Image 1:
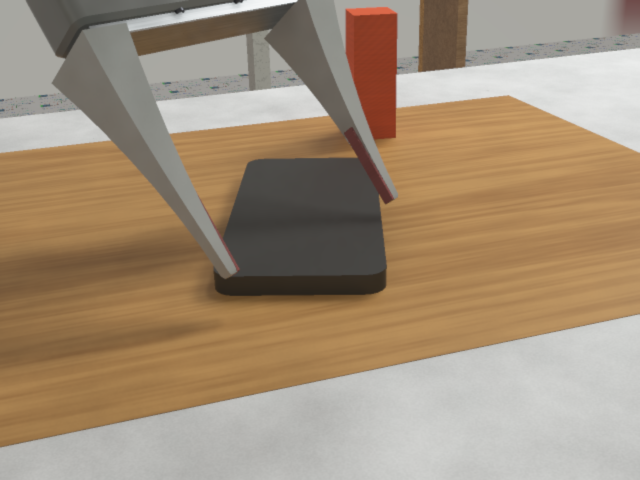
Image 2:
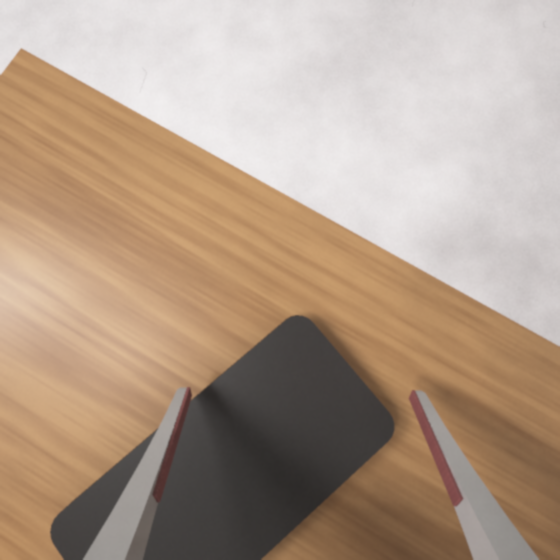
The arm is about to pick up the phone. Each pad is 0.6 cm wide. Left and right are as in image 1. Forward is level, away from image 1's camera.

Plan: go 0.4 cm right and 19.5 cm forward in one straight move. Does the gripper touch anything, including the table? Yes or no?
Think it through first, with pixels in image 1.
Path of the gripper's tip: (319, 234) to (326, 115)
Height above the table: 1.7 cm to 1.7 cm
After 12.7 cm, a finger hits the tall block at (354, 47).
Answer: Yes
